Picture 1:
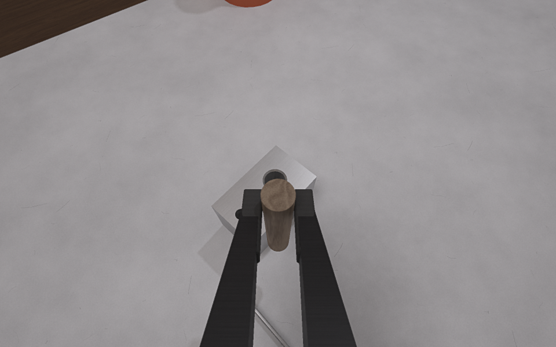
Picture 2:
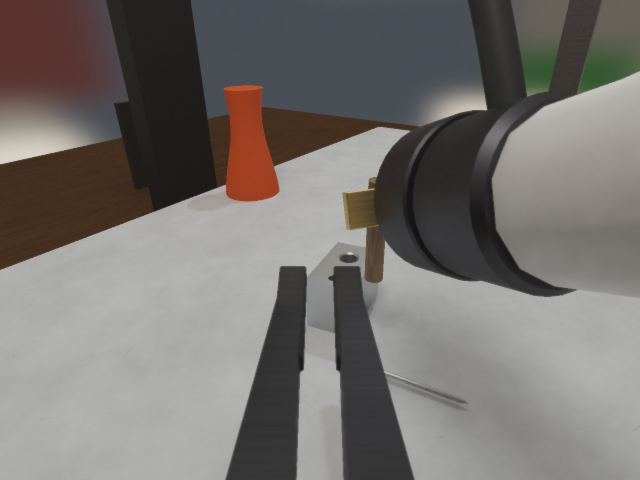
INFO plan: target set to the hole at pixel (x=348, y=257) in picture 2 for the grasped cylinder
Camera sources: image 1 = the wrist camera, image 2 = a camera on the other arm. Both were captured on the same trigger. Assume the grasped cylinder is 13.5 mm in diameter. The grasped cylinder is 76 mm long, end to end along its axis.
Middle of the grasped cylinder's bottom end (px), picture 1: [278, 240]
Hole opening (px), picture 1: [274, 180]
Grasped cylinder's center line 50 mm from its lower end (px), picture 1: [278, 215]
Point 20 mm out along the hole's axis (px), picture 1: [274, 167]
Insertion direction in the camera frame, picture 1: [0.00, 0.45, 0.89]
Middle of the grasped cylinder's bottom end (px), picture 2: [373, 277]
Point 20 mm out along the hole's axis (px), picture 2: [349, 236]
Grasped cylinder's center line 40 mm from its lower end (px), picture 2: [376, 229]
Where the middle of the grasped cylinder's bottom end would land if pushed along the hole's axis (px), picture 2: [373, 285]
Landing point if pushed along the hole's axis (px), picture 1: [278, 243]
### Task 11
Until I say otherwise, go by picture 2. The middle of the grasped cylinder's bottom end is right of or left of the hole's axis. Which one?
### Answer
Right
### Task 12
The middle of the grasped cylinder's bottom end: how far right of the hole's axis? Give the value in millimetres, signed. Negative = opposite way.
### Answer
20
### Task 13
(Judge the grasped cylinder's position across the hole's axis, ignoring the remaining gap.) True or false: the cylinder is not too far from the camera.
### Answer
True
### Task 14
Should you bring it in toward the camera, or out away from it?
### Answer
Out away from it
